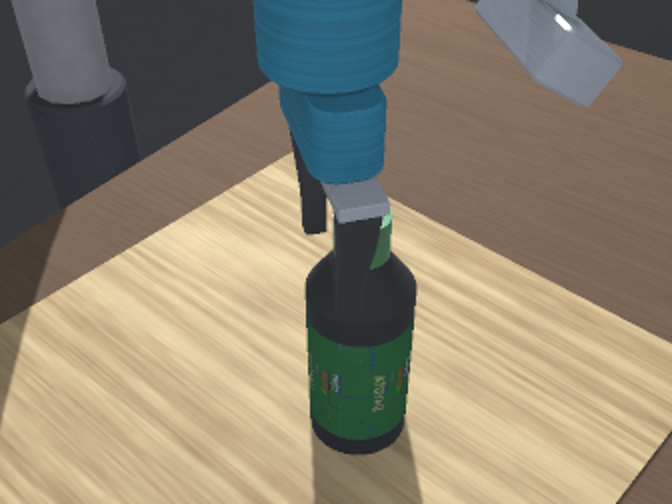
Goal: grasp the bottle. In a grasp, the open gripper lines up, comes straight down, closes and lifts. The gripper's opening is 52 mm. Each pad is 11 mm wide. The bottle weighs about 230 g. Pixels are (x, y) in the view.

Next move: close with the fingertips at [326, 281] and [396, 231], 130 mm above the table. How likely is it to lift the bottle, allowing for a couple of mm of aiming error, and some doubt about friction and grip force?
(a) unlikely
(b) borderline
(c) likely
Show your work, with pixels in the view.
Way in: clear.
The fingers overlap it by 23 mm from their tips.
Width at the pads: 27 mm
Once gripped, the pads press on it head-on.
Weight: about 230 g
Center of mass: [359, 344], 2 mm horizontally from the middle of where it's gripped
The pads can hold that.
Answer: c
